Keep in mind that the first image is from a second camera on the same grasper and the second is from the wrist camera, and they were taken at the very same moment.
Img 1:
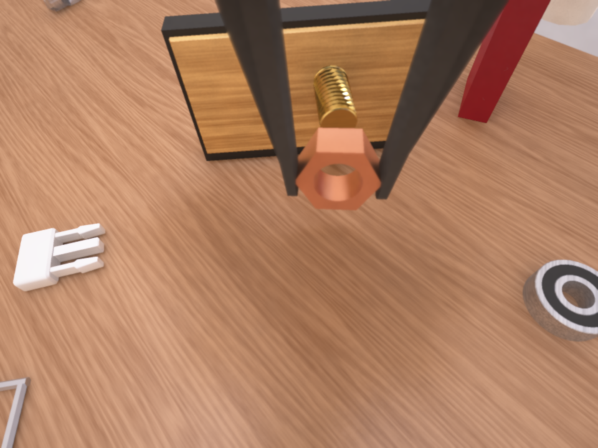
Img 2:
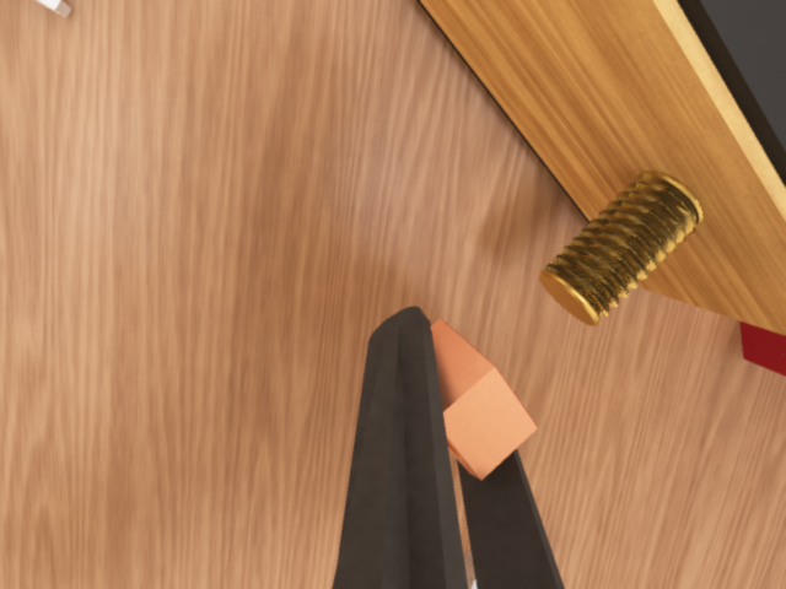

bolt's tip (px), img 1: (338, 123)
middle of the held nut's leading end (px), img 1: (338, 158)
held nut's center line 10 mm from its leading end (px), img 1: (337, 176)
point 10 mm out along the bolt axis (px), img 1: (342, 141)
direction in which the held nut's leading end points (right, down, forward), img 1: [0.09, -0.75, 0.66]
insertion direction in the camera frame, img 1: [-0.06, -0.83, 0.55]
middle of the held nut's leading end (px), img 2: (482, 375)
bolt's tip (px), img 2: (565, 300)
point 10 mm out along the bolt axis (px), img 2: (530, 335)
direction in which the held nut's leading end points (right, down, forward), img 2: [0.76, -0.62, 0.16]
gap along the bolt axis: 22.6 mm
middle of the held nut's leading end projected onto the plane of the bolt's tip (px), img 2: (565, 293)
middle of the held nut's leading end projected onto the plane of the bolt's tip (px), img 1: (330, 117)
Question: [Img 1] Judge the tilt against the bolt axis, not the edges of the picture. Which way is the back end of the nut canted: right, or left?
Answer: It's canted left.
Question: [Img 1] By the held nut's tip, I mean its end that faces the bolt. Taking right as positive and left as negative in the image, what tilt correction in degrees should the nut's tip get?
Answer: -7°
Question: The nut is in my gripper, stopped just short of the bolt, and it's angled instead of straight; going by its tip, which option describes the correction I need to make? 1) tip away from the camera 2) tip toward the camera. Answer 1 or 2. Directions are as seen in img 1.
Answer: 2
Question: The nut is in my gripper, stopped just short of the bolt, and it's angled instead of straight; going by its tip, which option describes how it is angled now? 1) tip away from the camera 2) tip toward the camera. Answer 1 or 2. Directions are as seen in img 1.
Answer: 1
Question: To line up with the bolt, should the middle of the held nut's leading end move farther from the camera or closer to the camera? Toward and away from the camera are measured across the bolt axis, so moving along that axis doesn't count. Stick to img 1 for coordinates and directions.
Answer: farther
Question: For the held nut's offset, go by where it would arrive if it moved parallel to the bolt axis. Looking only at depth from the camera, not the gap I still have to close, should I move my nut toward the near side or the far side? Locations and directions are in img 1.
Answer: Toward the far side.
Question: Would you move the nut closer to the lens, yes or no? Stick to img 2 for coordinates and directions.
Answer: No
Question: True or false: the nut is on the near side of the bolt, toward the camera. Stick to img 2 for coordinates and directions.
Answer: True
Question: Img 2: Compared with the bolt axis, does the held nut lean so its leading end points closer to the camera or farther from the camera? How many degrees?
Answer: 11 degrees farther
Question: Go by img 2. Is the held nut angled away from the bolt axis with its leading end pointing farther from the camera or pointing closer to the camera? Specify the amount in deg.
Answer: 11 degrees farther
